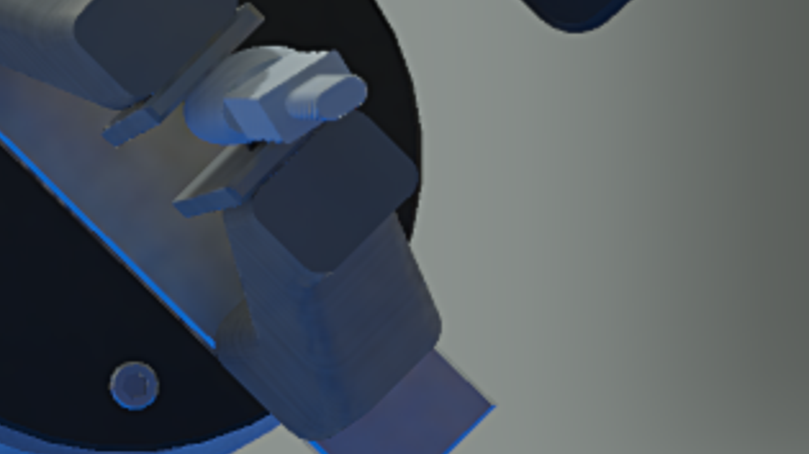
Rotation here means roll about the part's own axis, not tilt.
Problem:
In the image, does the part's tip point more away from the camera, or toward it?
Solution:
toward

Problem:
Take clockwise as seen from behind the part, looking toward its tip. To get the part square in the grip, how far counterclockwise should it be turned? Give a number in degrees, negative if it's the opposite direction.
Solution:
-12.5

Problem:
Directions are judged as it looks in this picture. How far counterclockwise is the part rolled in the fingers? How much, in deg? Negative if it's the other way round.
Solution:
-12.5
